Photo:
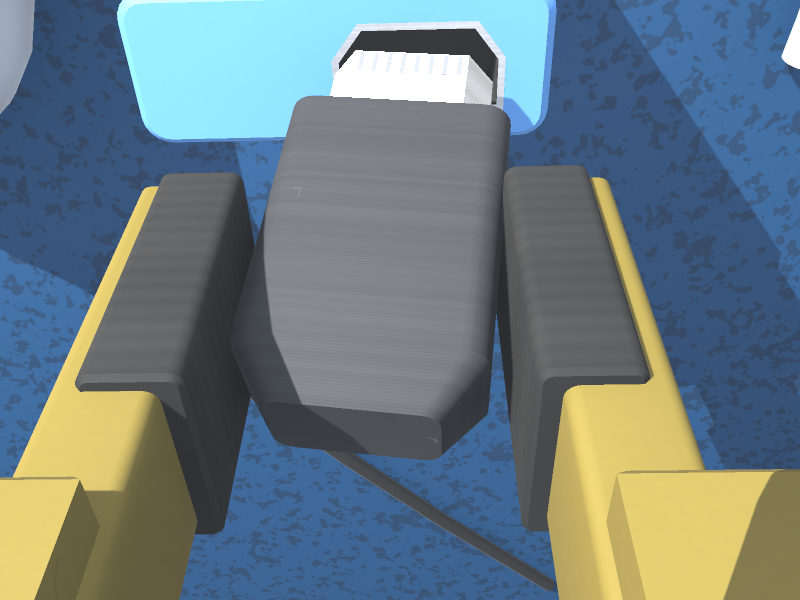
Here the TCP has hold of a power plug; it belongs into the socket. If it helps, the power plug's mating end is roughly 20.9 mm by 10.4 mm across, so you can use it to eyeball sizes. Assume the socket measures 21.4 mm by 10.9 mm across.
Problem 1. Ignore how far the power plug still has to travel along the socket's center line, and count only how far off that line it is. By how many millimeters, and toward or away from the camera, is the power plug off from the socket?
0.7 mm away from the camera.

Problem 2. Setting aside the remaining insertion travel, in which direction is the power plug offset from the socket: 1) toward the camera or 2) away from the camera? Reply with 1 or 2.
2

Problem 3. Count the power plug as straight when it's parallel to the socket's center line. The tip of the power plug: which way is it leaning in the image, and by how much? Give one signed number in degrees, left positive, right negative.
-7.2°

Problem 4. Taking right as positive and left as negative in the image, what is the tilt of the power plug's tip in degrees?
7.2°

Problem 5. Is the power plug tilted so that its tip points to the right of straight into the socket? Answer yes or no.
yes

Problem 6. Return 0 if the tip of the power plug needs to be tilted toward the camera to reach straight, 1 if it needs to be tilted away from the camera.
1

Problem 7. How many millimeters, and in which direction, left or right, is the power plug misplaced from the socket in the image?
0.7 mm, left

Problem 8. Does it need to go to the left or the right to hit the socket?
right
